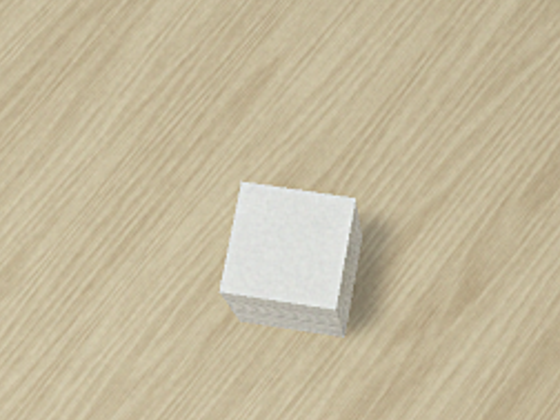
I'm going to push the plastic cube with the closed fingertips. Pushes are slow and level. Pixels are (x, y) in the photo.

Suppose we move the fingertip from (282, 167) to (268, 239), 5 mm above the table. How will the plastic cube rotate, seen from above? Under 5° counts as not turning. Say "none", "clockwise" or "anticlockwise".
anticlockwise
